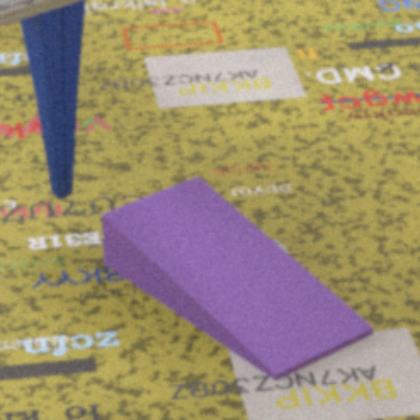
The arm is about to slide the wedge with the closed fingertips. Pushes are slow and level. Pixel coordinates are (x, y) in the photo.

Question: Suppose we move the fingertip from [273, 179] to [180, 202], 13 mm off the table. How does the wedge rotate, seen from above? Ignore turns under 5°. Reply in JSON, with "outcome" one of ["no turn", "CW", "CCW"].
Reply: {"outcome": "CCW"}
